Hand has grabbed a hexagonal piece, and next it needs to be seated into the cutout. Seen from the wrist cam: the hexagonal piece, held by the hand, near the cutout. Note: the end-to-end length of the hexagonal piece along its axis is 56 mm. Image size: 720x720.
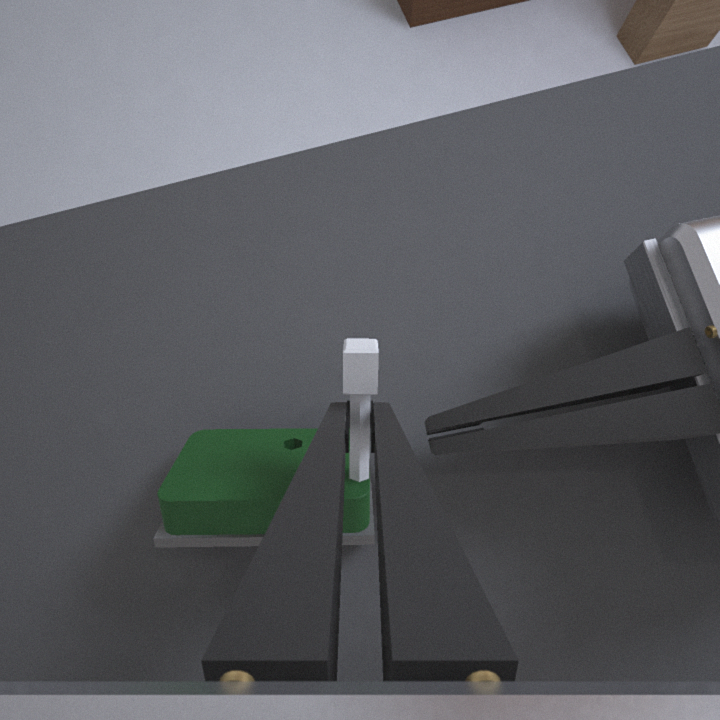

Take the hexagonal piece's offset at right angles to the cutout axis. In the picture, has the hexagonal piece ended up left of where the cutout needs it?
No
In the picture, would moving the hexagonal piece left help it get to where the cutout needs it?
Yes
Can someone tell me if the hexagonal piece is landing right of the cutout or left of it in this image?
It's landing right of it.
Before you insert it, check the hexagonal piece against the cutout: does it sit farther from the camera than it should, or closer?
Closer
